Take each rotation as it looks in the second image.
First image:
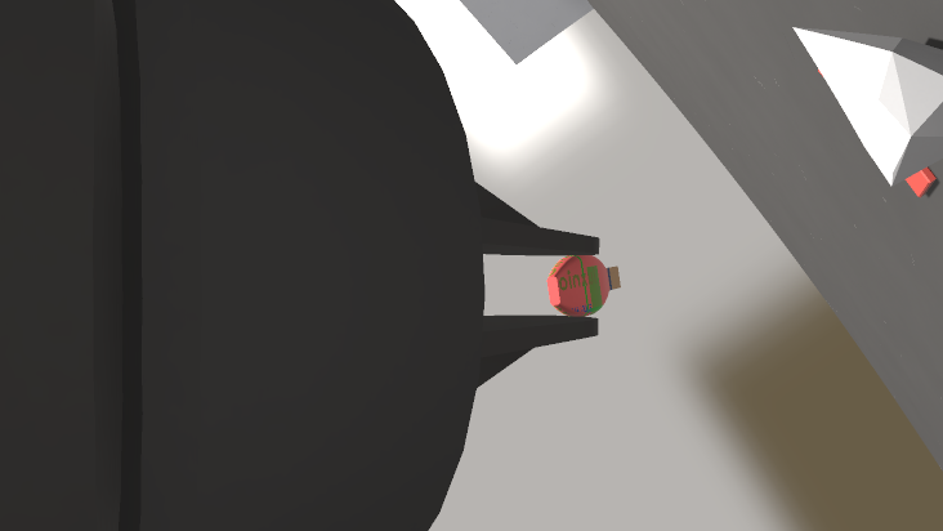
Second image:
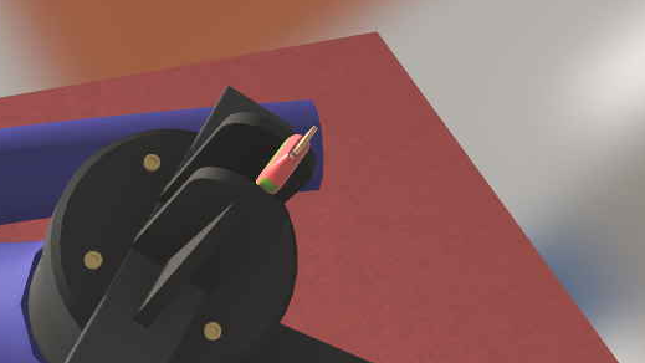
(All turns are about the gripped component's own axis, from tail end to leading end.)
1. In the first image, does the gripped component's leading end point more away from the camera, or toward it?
Away
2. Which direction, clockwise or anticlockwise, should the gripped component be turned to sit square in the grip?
Anticlockwise
